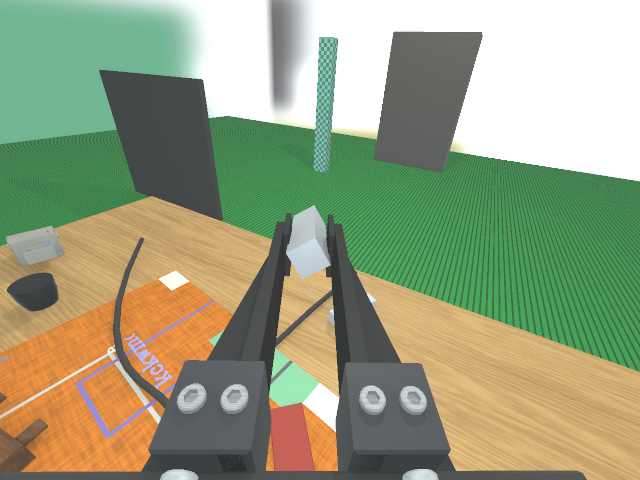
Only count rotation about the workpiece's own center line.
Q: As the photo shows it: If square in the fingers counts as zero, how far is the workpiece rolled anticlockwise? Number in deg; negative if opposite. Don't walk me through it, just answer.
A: +30
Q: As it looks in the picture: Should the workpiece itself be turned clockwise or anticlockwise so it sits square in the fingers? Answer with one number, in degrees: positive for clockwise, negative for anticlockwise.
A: +30
